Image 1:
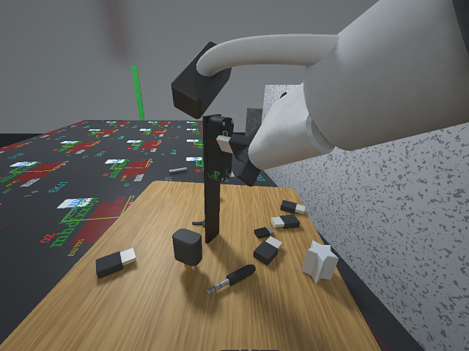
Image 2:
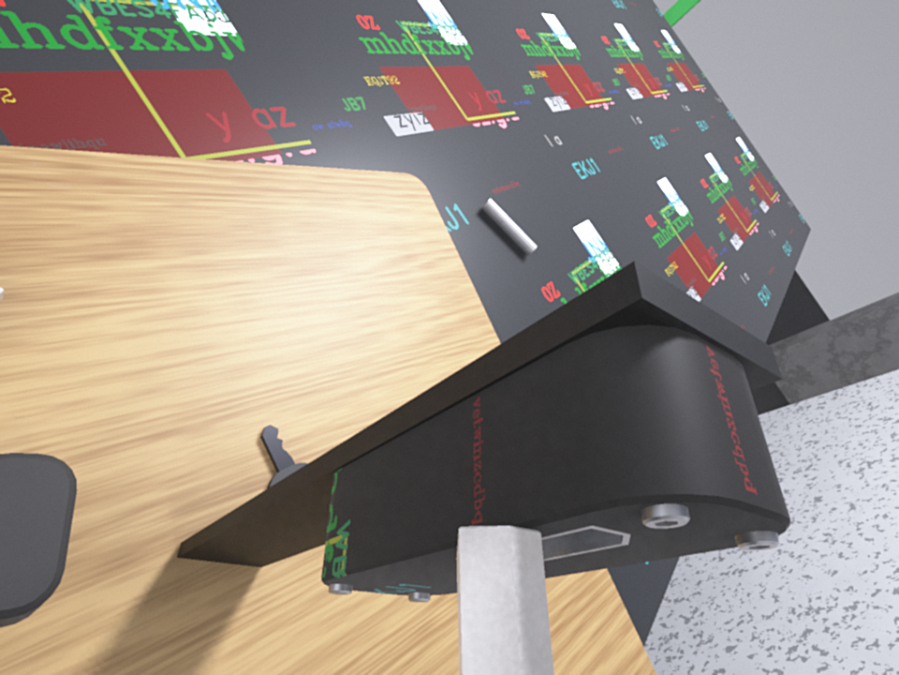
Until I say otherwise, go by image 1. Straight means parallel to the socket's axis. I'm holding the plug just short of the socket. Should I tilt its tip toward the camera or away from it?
Away from the camera.
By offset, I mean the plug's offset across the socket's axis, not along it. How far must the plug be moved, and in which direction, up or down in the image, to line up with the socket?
3 mm up
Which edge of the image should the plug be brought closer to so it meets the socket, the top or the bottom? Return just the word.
top
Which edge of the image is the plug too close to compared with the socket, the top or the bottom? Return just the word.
bottom
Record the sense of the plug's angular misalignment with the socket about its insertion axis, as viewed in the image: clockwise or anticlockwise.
anticlockwise
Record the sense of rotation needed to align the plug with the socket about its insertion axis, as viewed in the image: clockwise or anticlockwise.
clockwise
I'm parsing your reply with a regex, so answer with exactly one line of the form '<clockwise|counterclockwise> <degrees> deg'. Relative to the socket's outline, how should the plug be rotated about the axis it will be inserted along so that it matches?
clockwise 36.7 deg
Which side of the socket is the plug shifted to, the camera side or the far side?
The camera side, 9 mm.
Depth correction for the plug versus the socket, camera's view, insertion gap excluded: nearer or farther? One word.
farther
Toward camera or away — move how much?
9 mm away from the camera.
